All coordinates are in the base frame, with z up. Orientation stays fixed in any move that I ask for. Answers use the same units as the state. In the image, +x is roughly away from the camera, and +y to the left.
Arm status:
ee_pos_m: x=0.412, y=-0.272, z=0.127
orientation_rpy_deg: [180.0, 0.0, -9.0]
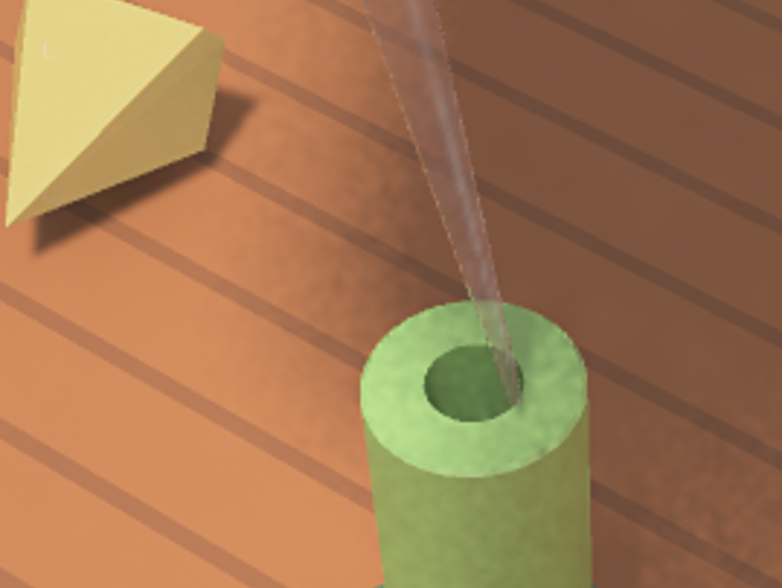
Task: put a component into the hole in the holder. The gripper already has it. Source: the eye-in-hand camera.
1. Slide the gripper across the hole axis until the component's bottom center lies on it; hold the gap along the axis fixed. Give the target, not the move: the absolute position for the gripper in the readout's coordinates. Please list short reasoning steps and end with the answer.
Now at x=0.412, y=-0.272, z=0.127
Move by x=0.004, y=0.003, z=0.000
x: 0.412 + 0.004 = 0.416
y: -0.272 + 0.003 = -0.269
z: 0.127 + 0.000 = 0.127
So: x=0.416, y=-0.269, z=0.127
